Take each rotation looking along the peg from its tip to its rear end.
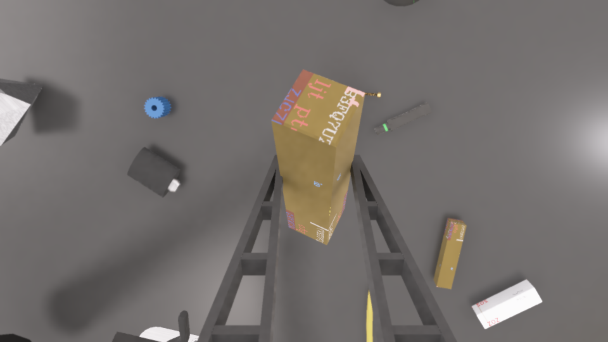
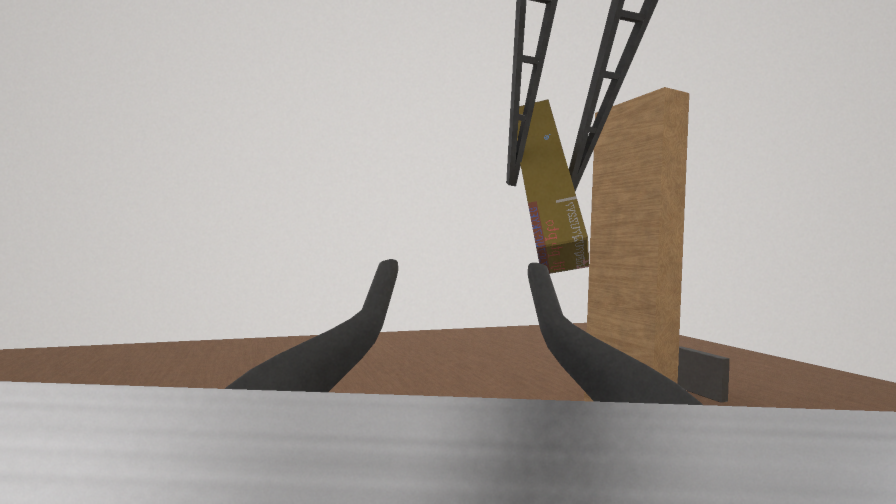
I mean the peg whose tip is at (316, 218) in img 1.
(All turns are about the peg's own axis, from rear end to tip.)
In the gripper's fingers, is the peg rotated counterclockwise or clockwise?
counterclockwise
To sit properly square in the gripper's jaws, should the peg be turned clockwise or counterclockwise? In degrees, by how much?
clockwise, 26 deg
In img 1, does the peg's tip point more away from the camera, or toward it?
away
